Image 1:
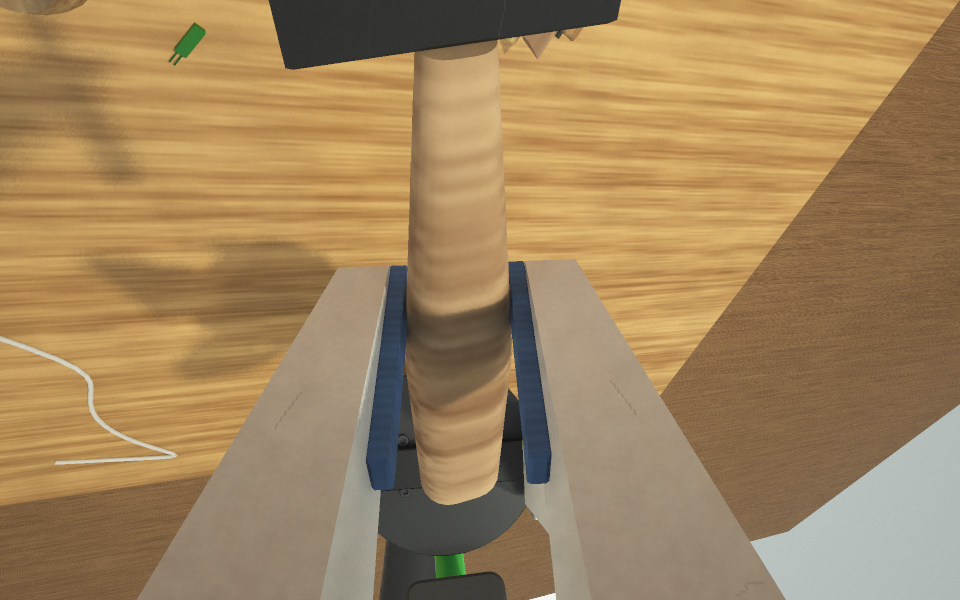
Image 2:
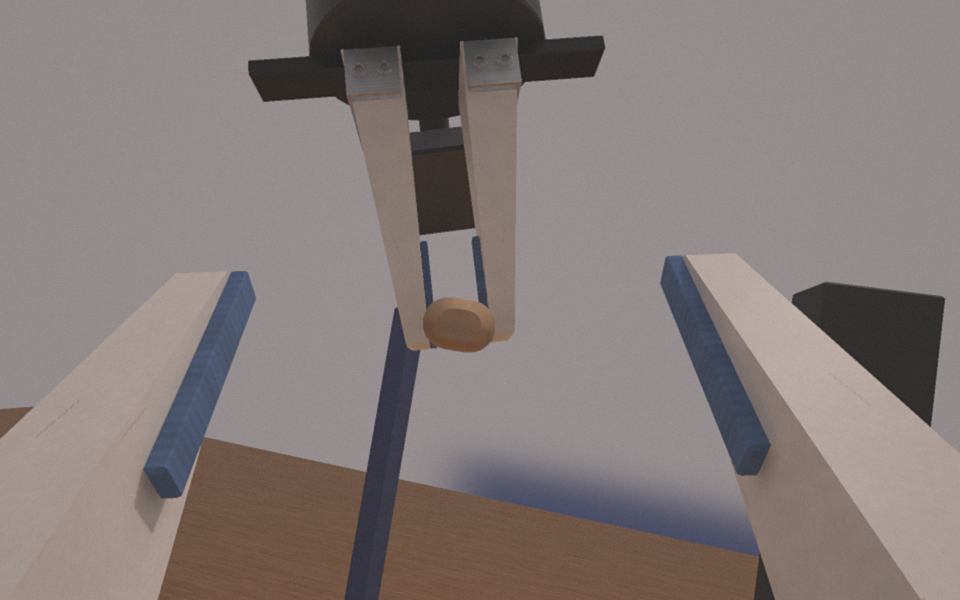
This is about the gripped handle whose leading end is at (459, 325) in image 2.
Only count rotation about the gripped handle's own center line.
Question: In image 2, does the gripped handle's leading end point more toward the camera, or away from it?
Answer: toward
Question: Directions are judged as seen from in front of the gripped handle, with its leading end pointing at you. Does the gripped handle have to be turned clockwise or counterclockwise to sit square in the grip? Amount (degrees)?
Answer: 15° counterclockwise
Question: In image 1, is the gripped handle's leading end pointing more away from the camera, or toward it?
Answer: away
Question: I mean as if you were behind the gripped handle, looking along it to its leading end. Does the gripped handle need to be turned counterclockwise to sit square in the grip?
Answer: no
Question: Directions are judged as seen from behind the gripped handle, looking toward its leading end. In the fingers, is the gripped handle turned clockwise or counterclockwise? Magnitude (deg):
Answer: 15° counterclockwise
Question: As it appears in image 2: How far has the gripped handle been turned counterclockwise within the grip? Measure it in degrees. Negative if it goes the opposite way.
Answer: -15
